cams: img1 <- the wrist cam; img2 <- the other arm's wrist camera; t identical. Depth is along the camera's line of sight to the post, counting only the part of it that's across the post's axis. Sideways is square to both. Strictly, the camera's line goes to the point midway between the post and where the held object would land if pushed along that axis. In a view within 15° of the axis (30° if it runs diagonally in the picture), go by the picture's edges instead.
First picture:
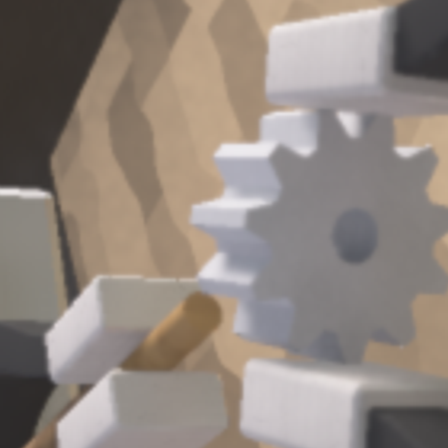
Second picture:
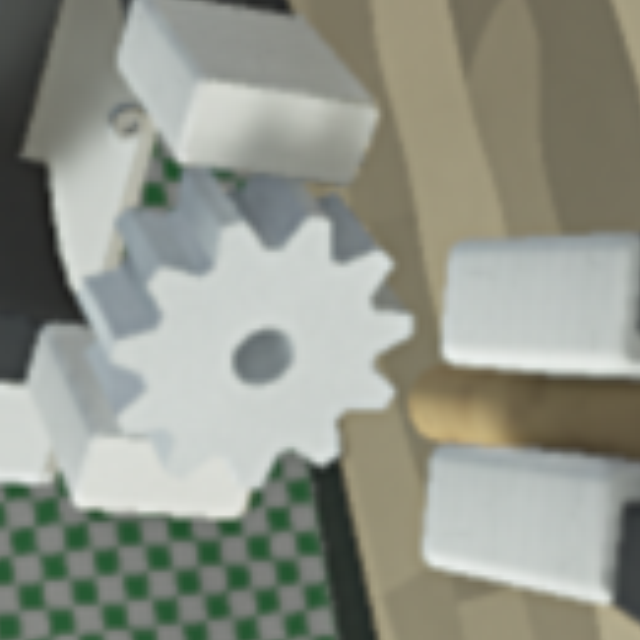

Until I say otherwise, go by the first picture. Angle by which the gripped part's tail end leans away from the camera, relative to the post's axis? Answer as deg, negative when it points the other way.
-18
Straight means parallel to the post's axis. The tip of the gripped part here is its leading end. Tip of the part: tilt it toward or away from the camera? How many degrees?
Toward, 18°
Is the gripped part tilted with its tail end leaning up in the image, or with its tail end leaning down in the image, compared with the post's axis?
Down
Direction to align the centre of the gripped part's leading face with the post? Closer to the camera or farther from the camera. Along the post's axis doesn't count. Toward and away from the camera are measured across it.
Farther
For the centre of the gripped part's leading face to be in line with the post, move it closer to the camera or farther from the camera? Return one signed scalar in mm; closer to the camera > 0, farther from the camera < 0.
-3.1
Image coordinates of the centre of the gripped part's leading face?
(296, 231)
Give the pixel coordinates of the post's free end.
(202, 311)
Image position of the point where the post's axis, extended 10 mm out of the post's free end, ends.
(235, 280)
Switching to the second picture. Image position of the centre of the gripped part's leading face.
(263, 357)
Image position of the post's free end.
(441, 401)
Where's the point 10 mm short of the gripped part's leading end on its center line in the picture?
(230, 304)
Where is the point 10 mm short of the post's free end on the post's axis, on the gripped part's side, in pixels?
(380, 396)
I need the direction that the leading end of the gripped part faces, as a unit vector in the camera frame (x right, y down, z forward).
[0.31, 0.52, -0.80]
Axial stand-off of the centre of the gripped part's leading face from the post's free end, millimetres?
29.2 mm
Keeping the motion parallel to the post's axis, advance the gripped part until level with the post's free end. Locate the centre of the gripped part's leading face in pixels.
(425, 367)
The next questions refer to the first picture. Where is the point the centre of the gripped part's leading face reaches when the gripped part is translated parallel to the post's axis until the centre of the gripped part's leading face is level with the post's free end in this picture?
(194, 328)
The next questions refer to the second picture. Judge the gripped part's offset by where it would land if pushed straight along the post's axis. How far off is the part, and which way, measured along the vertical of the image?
2.7 mm toward the top
